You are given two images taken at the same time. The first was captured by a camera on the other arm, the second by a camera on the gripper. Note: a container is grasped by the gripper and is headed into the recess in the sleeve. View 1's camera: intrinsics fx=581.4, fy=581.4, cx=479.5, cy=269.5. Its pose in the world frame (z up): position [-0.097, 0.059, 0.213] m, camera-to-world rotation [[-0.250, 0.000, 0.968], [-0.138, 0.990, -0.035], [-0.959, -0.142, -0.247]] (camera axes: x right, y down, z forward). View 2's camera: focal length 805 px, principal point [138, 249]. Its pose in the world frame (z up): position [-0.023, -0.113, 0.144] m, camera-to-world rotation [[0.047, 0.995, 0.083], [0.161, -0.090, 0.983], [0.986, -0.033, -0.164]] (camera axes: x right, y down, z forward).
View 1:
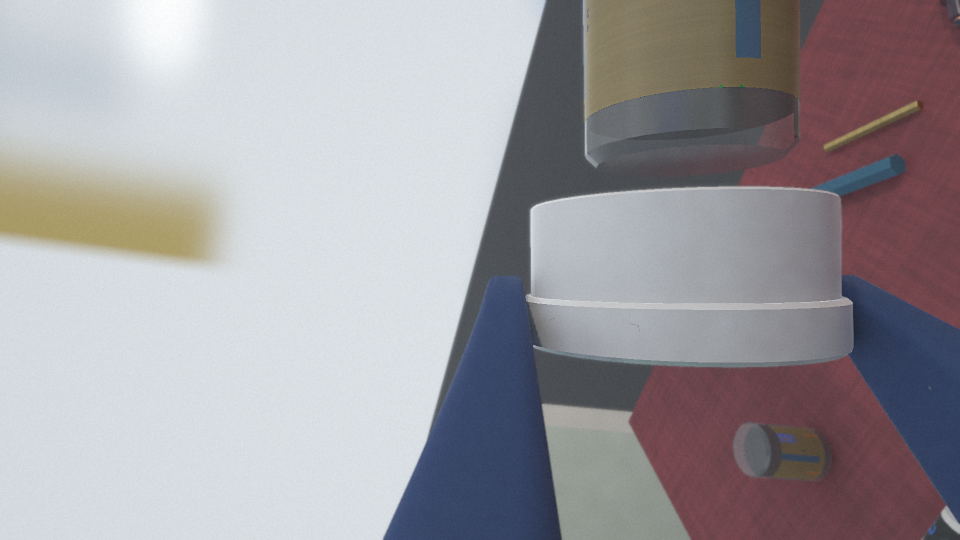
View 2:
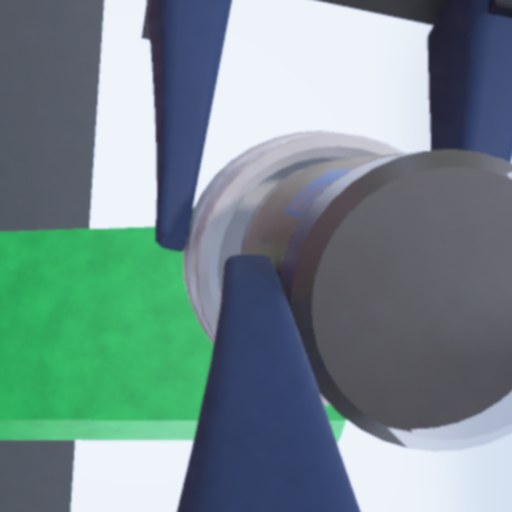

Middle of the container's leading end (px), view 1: [686, 163]
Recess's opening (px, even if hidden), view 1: [673, 206]
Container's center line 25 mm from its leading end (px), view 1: [685, 19]
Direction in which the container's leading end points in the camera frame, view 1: [0.01, 1.00, 0.00]
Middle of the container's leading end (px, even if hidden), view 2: [336, 260]
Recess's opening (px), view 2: [333, 271]
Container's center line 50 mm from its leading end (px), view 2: [441, 302]
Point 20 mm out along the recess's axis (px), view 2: [361, 284]
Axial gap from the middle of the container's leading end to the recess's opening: 7.2 mm
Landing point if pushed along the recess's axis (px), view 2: [327, 256]
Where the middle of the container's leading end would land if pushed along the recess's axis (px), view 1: [687, 204]

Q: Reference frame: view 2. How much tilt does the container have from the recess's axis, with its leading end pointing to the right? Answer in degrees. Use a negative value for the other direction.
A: 0

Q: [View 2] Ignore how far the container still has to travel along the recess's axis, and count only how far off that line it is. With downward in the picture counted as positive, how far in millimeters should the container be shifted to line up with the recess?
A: +2.8 mm

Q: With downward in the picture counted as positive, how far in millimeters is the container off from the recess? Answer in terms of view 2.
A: -2.8 mm

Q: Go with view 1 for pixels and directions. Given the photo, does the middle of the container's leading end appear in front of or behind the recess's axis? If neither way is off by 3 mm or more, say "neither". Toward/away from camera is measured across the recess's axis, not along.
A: neither
